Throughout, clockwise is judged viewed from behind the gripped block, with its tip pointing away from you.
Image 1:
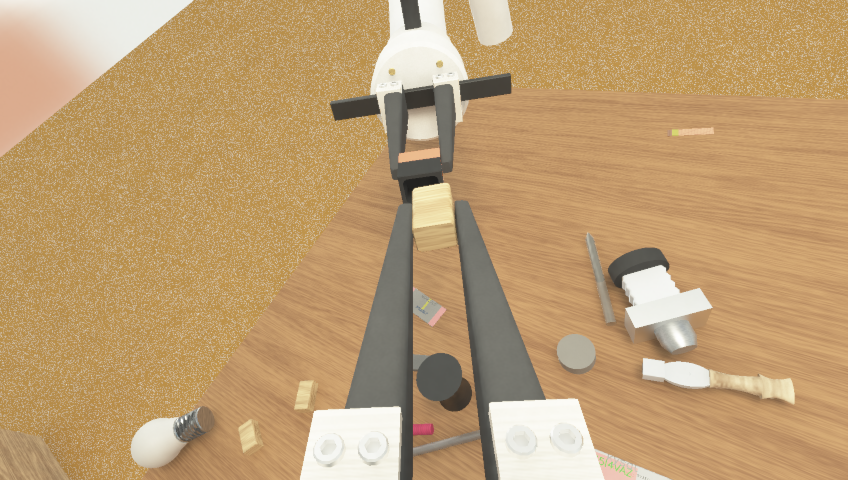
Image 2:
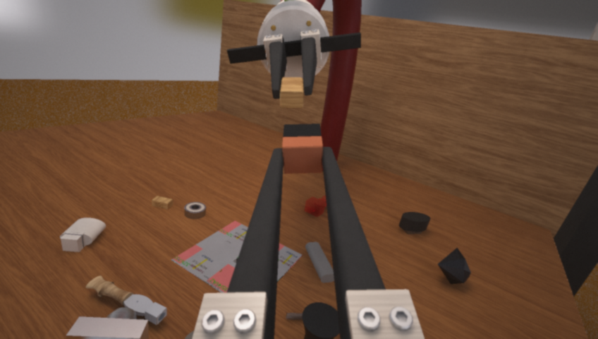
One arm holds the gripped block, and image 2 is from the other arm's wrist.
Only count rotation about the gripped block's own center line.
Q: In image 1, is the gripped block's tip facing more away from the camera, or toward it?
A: Away
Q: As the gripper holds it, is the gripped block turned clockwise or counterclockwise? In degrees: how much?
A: 8° counterclockwise
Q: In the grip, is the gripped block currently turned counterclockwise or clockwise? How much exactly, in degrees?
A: 8° counterclockwise
